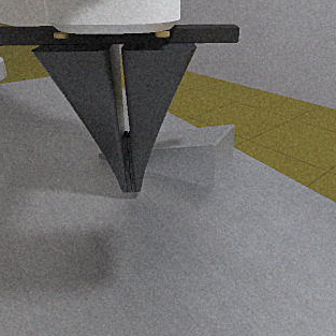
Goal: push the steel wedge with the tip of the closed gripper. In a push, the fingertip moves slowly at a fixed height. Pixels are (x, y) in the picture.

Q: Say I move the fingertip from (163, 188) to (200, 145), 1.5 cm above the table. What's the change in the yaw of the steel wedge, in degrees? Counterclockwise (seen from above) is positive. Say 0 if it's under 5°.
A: 25
